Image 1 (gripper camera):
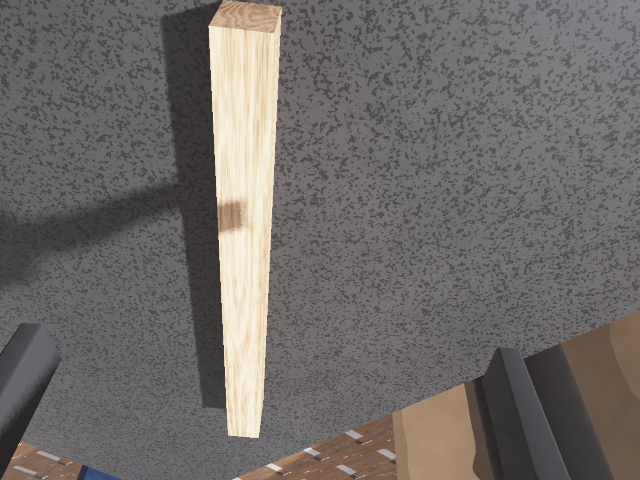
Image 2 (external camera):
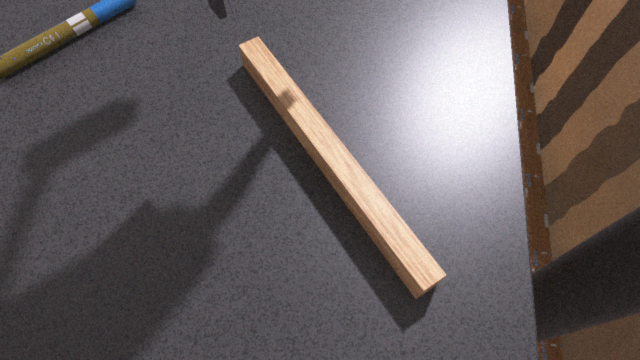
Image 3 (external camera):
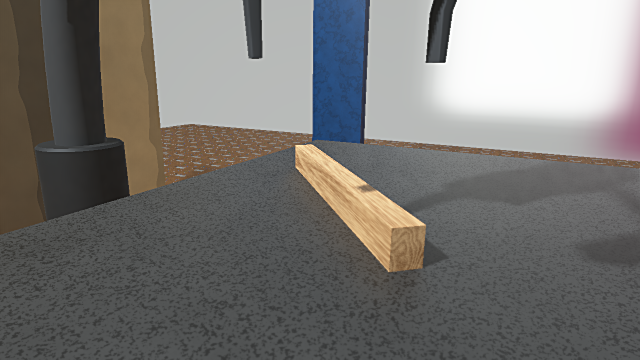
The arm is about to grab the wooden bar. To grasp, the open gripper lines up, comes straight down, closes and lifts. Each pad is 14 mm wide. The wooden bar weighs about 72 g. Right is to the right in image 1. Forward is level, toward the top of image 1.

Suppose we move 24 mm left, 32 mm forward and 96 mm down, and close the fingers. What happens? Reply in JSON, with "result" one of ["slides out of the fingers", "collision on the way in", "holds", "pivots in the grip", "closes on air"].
{"result": "holds"}

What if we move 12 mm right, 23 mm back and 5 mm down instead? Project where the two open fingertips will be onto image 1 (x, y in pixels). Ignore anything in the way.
(134, 380) and (508, 400)
